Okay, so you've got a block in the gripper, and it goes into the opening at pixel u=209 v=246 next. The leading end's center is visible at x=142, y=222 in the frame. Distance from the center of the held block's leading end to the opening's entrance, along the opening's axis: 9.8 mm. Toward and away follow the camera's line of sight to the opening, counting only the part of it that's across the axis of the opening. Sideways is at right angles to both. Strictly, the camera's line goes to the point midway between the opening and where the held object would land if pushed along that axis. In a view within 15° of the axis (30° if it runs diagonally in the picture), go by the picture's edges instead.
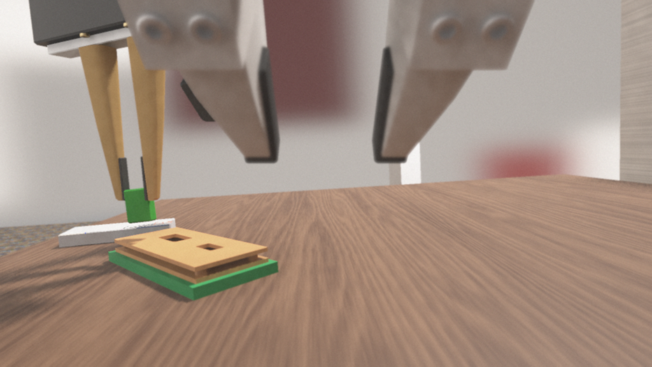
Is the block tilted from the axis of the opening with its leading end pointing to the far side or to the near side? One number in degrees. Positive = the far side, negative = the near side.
-5
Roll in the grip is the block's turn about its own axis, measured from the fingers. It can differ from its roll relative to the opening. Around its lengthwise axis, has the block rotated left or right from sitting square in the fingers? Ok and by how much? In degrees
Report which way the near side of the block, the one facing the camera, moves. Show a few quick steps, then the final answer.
Across its leading end, its midline runs from x=131, y=223 to x=153, y=220
Square in the fingers, that would run from x=134, y=222 to x=151, y=221
So it's rolled about 17° right
So: Right, 17°
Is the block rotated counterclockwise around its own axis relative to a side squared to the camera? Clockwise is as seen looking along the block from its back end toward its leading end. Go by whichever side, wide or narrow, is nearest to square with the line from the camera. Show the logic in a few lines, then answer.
Across its leading end, its midline runs from x=131, y=223 to x=153, y=220
Square to the camera, that would run from x=129, y=223 to x=154, y=220
So it's rolled about 31° clockwise
So: No
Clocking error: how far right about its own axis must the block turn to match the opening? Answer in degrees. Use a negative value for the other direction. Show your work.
Across its leading end, its midline runs from x=131, y=223 to x=153, y=220
Matched to the opening, that would run from x=138, y=222 to x=147, y=222
So it's rolled about 39° right
So: -39
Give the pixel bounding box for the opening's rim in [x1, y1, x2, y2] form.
[194, 243, 224, 250]
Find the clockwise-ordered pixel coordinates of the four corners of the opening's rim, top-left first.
x=194, y=246, x=208, y=243, x=224, y=247, x=210, y=250
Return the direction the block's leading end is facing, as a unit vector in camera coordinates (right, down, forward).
[0.12, 0.99, 0.03]
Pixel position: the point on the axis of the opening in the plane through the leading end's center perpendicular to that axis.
x=208, y=228
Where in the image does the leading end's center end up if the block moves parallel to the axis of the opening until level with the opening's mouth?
x=144, y=237
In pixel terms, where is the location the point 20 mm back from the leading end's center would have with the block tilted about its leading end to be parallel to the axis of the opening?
x=139, y=188
